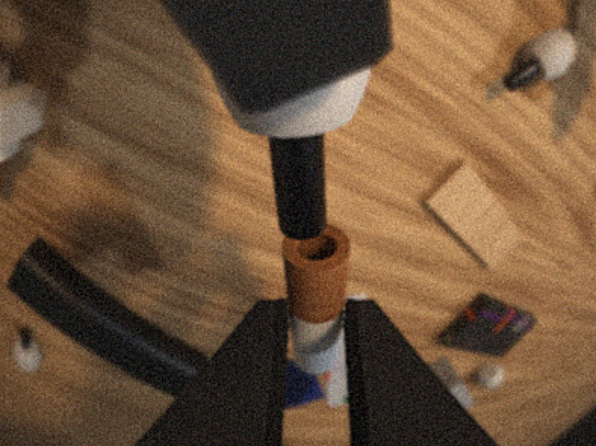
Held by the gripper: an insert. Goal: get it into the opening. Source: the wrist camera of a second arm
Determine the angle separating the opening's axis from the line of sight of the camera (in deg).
44°
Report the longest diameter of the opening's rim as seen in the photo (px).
40 px
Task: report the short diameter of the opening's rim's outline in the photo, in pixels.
28 px
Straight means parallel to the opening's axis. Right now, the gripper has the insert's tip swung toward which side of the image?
Right
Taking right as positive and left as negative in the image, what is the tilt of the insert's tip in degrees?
2°
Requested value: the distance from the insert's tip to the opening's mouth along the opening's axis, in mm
11 mm
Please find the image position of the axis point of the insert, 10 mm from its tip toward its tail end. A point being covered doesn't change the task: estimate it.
(297, 157)
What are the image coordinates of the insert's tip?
(302, 225)
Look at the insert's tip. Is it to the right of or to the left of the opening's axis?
left
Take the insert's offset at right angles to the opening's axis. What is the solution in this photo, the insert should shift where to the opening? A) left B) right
B
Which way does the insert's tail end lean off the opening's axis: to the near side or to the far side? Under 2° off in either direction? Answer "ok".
far side
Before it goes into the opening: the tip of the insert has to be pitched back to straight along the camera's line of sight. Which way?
Away from the lens
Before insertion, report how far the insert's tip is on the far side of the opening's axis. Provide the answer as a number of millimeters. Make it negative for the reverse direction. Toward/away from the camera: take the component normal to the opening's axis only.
-7
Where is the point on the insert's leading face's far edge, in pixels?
(303, 211)
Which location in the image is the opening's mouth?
(316, 244)
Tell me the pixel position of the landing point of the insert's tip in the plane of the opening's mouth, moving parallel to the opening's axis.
(304, 276)
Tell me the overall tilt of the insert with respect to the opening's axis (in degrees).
5°
